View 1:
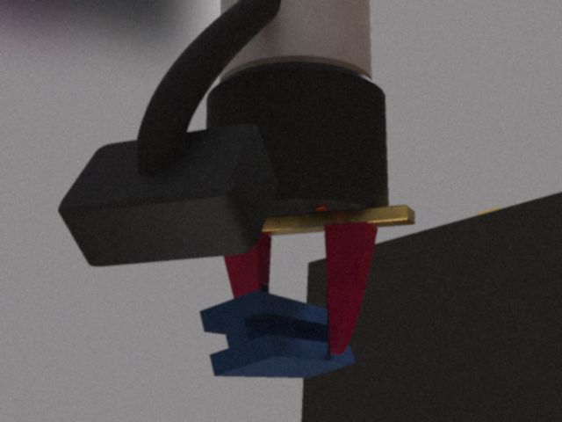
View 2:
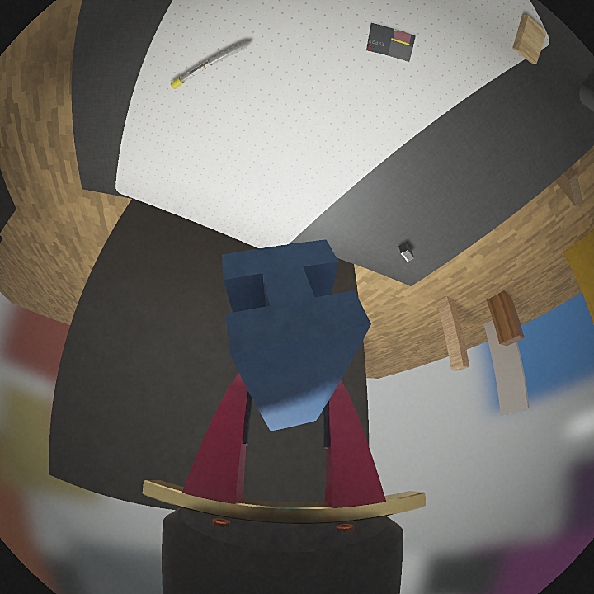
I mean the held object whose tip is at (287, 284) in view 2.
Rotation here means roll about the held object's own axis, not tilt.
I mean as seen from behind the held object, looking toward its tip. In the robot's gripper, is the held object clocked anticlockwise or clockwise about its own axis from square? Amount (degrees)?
16° clockwise
